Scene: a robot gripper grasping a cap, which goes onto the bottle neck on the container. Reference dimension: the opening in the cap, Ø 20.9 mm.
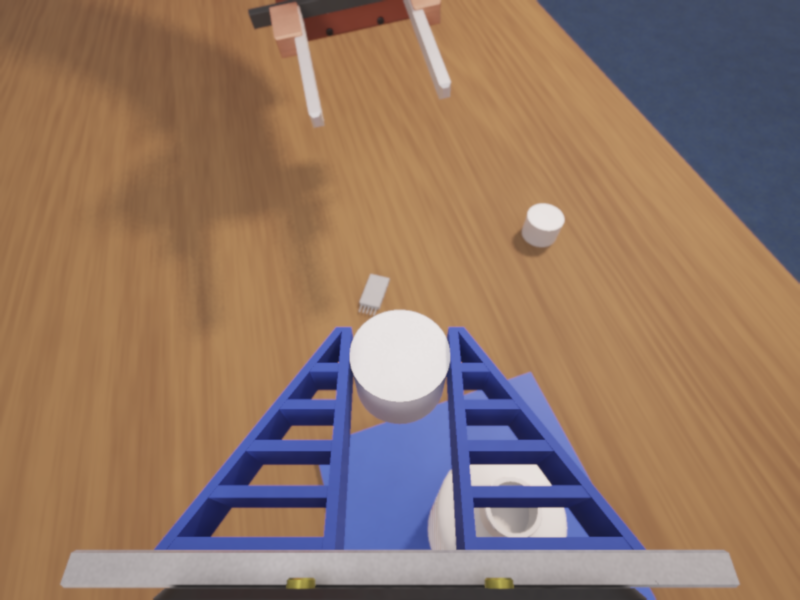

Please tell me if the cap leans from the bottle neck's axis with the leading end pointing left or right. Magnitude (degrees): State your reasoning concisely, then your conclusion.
Leading end at (399, 380)
10 mm back along its center line: (399, 366)
If it were straight, that would be at (399, 366)
The difference has a component of 0.0 px left
At about 3.68 px/mm, that's 0.0 / 3.68 = 0.0 mm
Its rear end leans asin(0.0 / 10) = 0° that way
Answer: 0 deg
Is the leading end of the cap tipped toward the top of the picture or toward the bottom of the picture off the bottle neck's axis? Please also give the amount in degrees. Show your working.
Leading end at (399, 380)
10 mm back along its center line: (399, 366)
If it were straight, that would be at (399, 366)
The difference has a component of 0.0 px toward the top of the picture
At about 3.4 px/mm, that's 0.0 / 3.4 = 0.0 mm
Its rear end leans asin(0.0 / 10) = 0° that way
Answer: 0 deg
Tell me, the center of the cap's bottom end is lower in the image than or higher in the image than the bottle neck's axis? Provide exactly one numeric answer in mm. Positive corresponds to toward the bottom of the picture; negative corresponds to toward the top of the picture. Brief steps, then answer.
Leading end at (399, 380), bottle neck at (513, 506)
Gap along the axis ≈ 42.0 mm
Pushed straight on, it lands at (399, 424)
Its miss has a component of 82.6 px toward the top of the picture
Scale that way ≈ 2.95 px/mm
Offset = 82.6 / 2.95 = 28.0 mm
Answer: -28.0
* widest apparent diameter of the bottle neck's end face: 66 px
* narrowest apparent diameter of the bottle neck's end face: 56 px
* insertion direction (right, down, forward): [0.00, 0.54, 0.84]
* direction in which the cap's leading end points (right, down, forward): [0.00, 0.54, 0.84]
